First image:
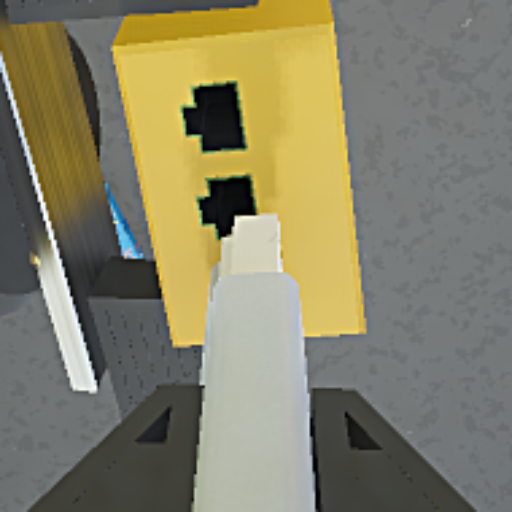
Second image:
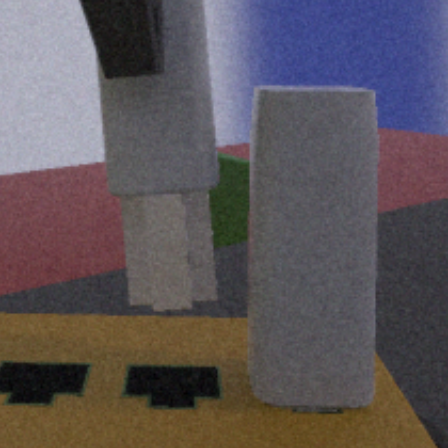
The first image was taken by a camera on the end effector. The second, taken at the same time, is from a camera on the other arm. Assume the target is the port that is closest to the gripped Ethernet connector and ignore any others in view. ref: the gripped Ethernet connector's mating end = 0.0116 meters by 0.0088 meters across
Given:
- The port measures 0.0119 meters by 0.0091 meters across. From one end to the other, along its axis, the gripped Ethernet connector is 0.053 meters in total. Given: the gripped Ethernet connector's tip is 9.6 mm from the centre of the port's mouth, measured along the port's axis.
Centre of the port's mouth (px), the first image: (233, 208)
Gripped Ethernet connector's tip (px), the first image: (259, 247)
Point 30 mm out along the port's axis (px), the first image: (223, 363)
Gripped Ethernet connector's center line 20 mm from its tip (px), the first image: (258, 346)
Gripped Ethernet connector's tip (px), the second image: (174, 294)
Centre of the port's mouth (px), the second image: (172, 381)
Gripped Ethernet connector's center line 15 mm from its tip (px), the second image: (165, 185)
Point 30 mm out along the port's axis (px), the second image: (174, 152)
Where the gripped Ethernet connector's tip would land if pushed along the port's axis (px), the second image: (174, 363)
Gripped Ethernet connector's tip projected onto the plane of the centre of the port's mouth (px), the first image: (260, 206)
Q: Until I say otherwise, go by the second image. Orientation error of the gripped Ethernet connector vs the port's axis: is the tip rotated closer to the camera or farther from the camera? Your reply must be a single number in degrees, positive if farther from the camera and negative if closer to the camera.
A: -1
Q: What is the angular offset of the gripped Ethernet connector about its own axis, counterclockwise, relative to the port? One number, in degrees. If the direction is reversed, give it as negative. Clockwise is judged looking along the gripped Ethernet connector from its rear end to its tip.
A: -2
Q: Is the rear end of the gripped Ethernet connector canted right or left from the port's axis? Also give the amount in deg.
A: 5° left
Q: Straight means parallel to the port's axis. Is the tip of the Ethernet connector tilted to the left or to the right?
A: The tip is tilted to the right.
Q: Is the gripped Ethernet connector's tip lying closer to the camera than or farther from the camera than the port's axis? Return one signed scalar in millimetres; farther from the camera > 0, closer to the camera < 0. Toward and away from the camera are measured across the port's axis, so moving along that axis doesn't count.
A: +4.5
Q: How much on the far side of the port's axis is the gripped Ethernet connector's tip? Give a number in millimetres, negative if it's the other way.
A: +4.5
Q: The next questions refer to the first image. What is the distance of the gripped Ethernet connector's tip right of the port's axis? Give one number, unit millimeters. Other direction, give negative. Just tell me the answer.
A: +4.4
